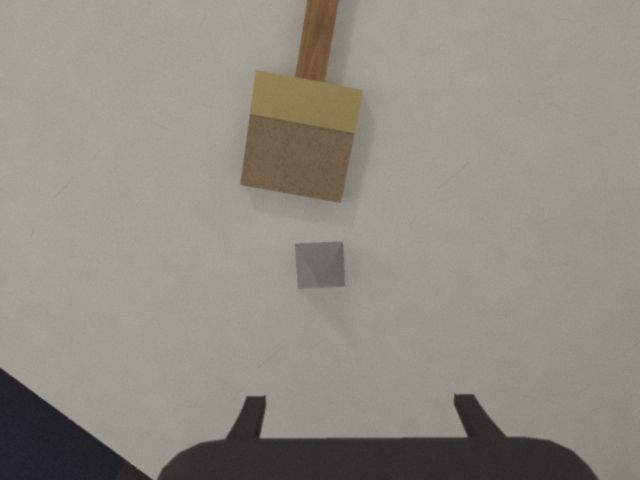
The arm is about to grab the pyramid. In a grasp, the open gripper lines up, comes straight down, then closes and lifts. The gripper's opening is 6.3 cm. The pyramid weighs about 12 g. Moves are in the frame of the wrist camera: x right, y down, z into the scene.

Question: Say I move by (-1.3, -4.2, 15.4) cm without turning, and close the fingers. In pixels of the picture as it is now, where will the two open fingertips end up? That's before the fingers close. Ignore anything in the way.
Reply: (271, 258) and (369, 257)

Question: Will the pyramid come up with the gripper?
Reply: No
